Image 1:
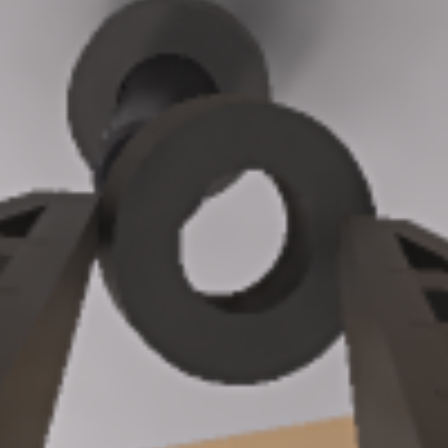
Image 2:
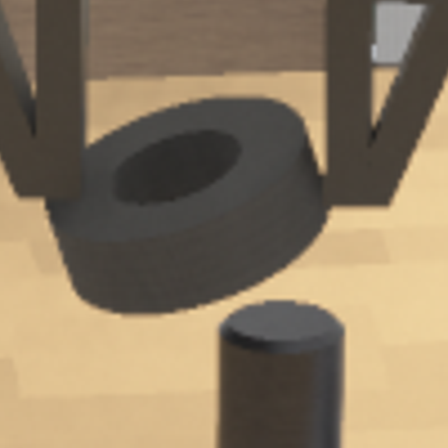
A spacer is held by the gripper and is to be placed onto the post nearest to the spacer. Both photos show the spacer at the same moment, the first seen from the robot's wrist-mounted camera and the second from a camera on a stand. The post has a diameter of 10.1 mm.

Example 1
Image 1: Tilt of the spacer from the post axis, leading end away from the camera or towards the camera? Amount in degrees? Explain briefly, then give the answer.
Leading end at (223, 225)
10 mm back along its center line: (260, 249)
If it were straight, that would be at (220, 267)
The difference has a component of 21.9 px towards the camera
At about 13.18 px/mm, that's 21.9 / 13.18 = 1.7 mm
Its rear end leans asin(1.7 / 10) = 10° that way, so its leading end points away from the camera
=> away, 10°
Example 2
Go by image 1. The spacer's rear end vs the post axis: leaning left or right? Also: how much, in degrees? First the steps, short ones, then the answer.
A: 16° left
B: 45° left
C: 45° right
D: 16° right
Leading end at (223, 225)
10 mm back along its center line: (260, 249)
If it were straight, that would be at (220, 267)
The difference has a component of 36.8 px right
At about 13.34 px/mm, that's 36.8 / 13.34 = 2.8 mm
Its rear end leans asin(2.8 / 10) = 16° that way, so its leading end points left
=> D
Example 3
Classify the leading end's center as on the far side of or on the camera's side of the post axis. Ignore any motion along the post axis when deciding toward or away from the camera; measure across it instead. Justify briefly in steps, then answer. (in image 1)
Image 1: leading end at (223, 225), post at (149, 178)
Image 2: leading end at (201, 243), post at (281, 320)
Let g be the gap along the axis, d the offset away from image 1's camera, and s the offset to the right in image 1
s ≈ 6.7 mm
In image 1 it looks 2.1 mm out along the axis: 0.28 g + 0.96 d - 0.09 s = 2.1
In image 2 it looks 6.0 mm out along the axis: 0.93 g + 0.37 d + 0.05 s = 6.0
Solving: g = 5.6 mm, d = 1.2 mm
=> far side
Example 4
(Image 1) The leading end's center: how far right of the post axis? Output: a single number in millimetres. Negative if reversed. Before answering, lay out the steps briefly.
Leading end at (223, 225), post at (149, 178)
Gap along the axis ≈ 5.6 mm
Pushed straight on, it lands at (224, 205)
Its miss has a component of 78.0 px right
Scale that way ≈ 11.68 px/mm
Offset = 78.0 / 11.68 = 6.7 mm
=> 6.7
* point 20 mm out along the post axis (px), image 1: (129, 256)
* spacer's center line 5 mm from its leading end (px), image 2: (182, 190)
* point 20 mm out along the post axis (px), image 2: (285, 81)
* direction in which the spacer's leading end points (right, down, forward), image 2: [0.35, 0.80, 0.49]
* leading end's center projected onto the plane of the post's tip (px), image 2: (200, 309)
